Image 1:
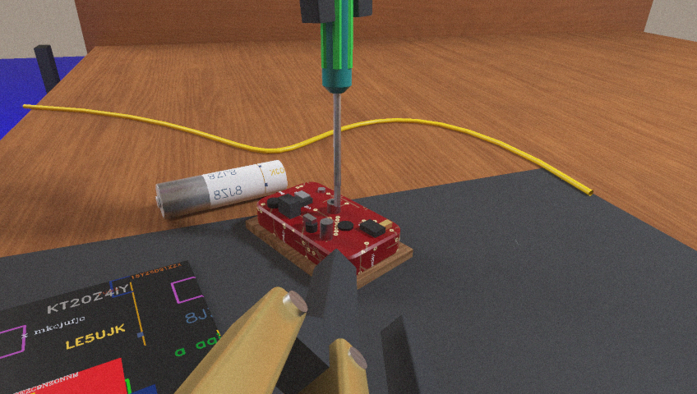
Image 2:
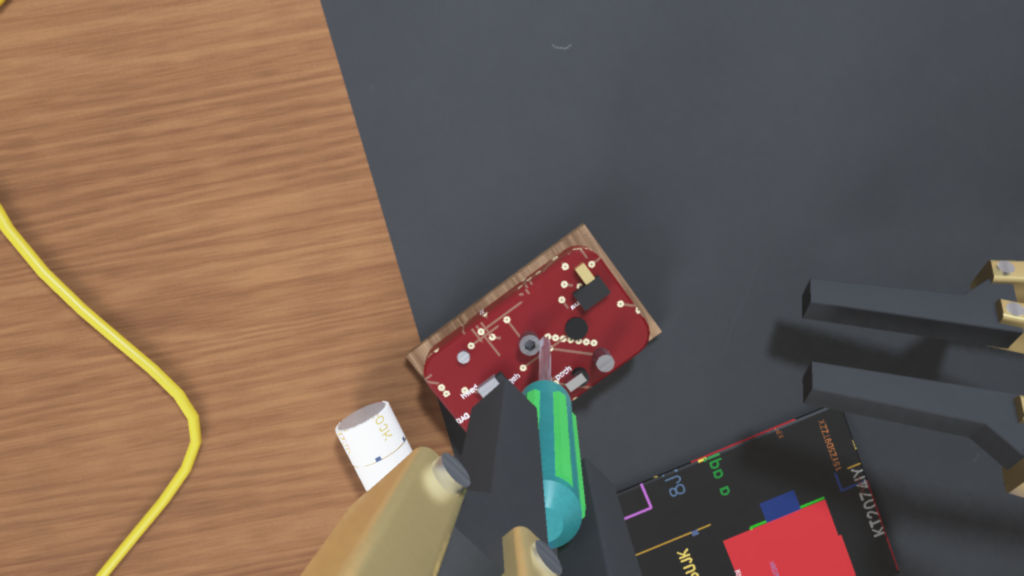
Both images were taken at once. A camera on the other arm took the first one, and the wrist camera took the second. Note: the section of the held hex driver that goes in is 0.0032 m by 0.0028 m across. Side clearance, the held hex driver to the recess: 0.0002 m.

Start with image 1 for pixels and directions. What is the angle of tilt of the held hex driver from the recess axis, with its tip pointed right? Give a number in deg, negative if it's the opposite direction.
1

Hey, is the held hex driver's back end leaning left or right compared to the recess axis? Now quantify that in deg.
left, 1 degree

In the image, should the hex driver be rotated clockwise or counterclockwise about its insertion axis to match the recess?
clockwise

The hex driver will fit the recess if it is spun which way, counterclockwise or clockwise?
clockwise

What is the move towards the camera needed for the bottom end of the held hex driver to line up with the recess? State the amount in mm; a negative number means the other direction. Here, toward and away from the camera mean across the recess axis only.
-4

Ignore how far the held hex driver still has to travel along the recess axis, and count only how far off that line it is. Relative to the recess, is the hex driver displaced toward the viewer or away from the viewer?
Toward the viewer

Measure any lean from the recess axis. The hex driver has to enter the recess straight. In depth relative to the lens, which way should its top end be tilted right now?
Toward the lens

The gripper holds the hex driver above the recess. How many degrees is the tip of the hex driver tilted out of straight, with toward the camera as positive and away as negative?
+5°

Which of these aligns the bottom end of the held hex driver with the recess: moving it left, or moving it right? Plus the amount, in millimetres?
left, 2 mm

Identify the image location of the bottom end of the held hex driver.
[337, 205]

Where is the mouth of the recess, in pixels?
[333, 201]

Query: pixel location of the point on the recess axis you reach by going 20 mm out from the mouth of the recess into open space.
[334, 161]

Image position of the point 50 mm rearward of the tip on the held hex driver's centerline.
[336, 93]

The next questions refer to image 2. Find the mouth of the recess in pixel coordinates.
[530, 345]

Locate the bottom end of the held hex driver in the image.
[545, 341]

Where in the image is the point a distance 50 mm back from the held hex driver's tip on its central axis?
[544, 400]

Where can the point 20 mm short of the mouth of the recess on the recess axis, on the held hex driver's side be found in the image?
[535, 365]

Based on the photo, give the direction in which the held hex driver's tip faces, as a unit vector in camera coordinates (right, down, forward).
[0.05, -0.20, 0.98]

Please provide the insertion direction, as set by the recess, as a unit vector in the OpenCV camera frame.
[-0.05, -0.19, 0.98]

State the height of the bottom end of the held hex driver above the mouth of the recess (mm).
0 mm

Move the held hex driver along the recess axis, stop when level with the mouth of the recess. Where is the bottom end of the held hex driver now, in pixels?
[545, 341]

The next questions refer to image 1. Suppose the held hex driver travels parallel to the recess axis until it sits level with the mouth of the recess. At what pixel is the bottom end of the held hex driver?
[337, 206]

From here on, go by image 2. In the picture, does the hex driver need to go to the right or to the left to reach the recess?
It needs to go to the left.

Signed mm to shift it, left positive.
5 mm
